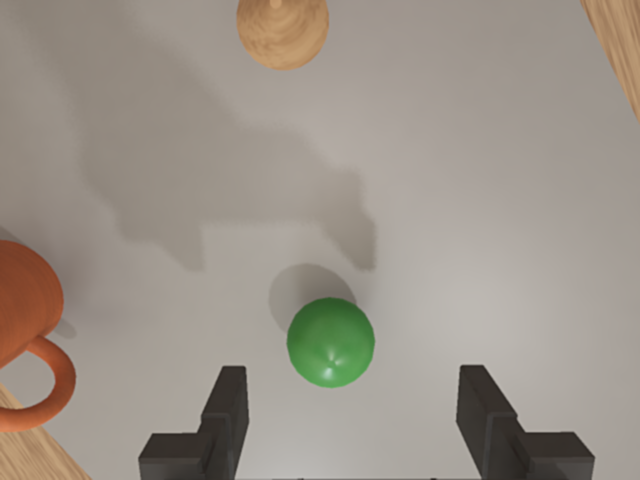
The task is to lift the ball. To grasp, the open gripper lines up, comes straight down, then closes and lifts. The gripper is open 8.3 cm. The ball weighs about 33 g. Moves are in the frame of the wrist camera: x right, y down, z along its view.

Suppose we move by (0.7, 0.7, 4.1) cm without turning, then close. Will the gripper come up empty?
Yes

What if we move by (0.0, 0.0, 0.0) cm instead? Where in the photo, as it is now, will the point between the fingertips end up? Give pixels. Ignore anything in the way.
(352, 395)

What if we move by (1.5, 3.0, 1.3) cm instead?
(384, 454)
